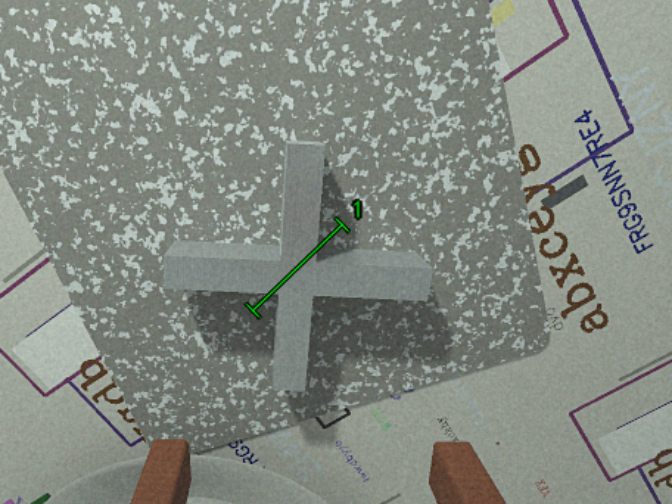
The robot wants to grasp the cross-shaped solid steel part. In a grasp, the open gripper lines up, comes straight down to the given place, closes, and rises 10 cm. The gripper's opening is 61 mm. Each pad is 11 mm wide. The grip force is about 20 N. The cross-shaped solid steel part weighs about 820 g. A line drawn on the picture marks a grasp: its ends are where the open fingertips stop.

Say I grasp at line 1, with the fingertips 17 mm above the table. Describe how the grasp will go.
It's held firmly, and lifts cleanly.
